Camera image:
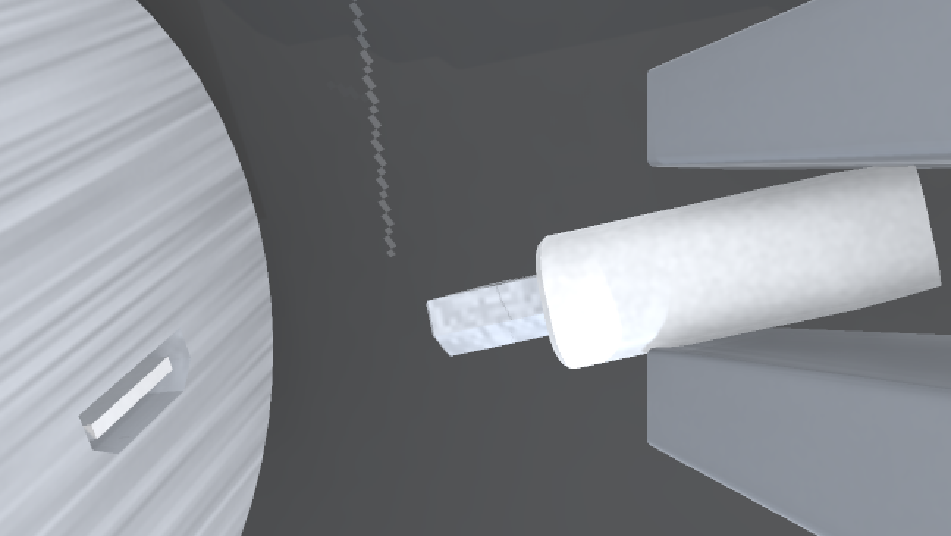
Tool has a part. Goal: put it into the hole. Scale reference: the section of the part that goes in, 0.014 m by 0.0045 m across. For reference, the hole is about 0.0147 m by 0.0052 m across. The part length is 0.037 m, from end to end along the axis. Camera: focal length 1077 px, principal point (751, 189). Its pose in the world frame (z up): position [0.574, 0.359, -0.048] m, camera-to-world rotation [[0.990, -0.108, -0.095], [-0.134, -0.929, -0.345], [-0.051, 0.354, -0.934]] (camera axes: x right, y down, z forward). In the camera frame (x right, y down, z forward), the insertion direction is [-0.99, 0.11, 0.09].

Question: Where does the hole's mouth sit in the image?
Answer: (143, 394)
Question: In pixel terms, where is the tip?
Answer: (463, 320)
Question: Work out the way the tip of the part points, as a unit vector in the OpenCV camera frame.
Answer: [-0.97, 0.21, 0.08]
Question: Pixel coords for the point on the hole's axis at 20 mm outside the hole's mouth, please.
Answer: (364, 373)
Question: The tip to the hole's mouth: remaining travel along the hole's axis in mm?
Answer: 30.7 mm
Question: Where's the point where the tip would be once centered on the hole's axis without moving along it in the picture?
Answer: (486, 361)
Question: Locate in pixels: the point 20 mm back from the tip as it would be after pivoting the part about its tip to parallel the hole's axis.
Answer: (710, 295)
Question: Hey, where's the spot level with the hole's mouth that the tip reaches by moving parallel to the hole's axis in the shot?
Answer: (106, 355)
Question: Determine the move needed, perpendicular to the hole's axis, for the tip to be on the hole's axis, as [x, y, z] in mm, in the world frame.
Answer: [0.0, -5.2, -2.4]
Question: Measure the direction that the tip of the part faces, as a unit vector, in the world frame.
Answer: [-0.99, -0.10, 0.05]
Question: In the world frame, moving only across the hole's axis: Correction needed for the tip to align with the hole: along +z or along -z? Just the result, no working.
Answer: -z
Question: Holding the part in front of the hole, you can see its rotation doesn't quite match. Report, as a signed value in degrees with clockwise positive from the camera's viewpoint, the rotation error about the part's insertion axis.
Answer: +21 degrees
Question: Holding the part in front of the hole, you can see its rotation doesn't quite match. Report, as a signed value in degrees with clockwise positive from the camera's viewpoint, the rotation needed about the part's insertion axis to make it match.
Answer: -21 degrees
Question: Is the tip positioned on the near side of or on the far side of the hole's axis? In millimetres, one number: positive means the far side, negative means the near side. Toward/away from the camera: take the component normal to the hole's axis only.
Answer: -4.4
